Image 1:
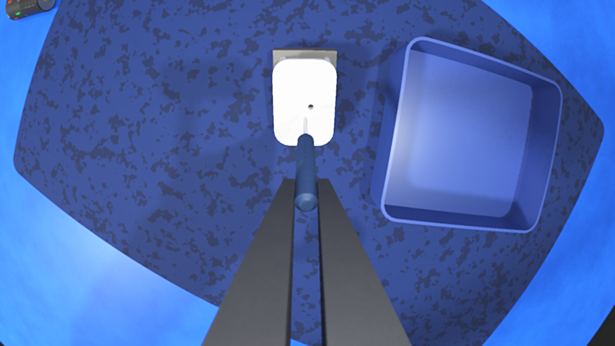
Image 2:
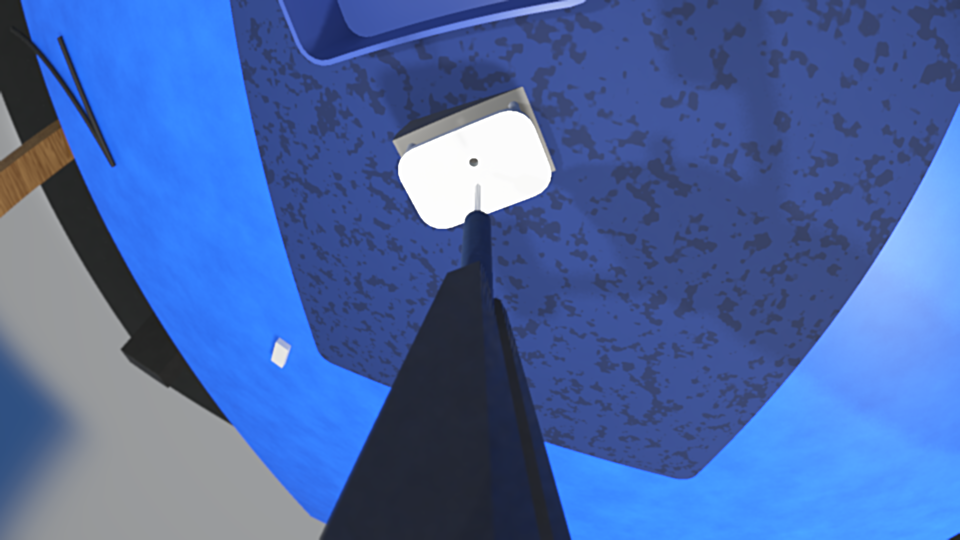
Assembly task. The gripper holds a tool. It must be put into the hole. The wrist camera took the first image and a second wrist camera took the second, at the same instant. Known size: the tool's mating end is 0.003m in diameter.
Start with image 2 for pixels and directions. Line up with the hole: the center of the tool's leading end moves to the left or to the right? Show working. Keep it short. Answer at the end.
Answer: Tip at (478, 182), hole at (473, 162)
Gap along the axis ≈ 15.3 mm
Pushed straight in, it lands at (478, 169)
Its miss has a component of 4.5 px to the right
Scale that way ≈ 2.22 px/mm
Offset = 4.5 / 2.22 = 2.0 mm
Final answer: left
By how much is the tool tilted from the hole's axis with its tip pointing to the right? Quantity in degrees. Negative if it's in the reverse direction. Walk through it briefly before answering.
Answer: Tip at (478, 182)
50 mm back along its center line: (477, 243)
If it were straight, that would be at (477, 243)
The difference has a component of 0.9 px to the left
At about 3.01 px/mm, that's 0.9 / 3.01 = 0.3 mm
Its tail end leans asin(0.3 / 50) = 0° that way
Final answer: 0
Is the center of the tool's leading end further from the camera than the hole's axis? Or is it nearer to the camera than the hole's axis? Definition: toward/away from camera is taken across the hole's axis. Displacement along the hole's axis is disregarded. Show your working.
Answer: Image 2: tip at (478, 182), hole at (473, 162)
Image 1: tip at (305, 116), hole at (310, 107)
Let g be the gap along the axis, d the offset away from image 2's camera, and s the offset to the right in image 2
s ≈ 2.0 mm
In image 2 it looks 8.6 mm out along the axis: 0.36 g + 0.93 d - 0.01 s = 8.6
In image 1 it looks 5.9 mm out along the axis: 0.37 g - 0.43 d + 0.83 s = 5.9
Solving: g = 15.3 mm, d = 3.3 mm
Final answer: further
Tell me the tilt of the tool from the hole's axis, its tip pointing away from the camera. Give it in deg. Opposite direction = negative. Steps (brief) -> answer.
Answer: Tip at (478, 182)
50 mm back along its center line: (477, 243)
If it were straight, that would be at (477, 243)
The difference has a component of 0.5 px nearer to the camera
At about 2.58 px/mm, that's 0.5 / 2.58 = 0.2 mm
Its tail end leans asin(0.2 / 50) = 0° that way
Final answer: 0
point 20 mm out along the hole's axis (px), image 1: (311, 118)
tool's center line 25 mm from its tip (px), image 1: (305, 133)
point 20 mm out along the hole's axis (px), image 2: (473, 180)
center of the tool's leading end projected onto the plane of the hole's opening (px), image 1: (305, 107)
